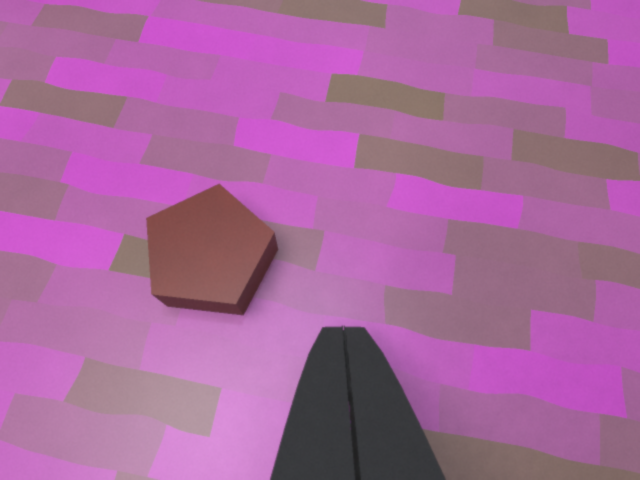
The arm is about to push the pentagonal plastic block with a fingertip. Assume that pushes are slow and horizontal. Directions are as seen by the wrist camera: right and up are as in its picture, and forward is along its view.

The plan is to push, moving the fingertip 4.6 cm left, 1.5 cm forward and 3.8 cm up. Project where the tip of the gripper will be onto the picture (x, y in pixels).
[228, 228]

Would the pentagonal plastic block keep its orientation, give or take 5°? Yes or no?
No
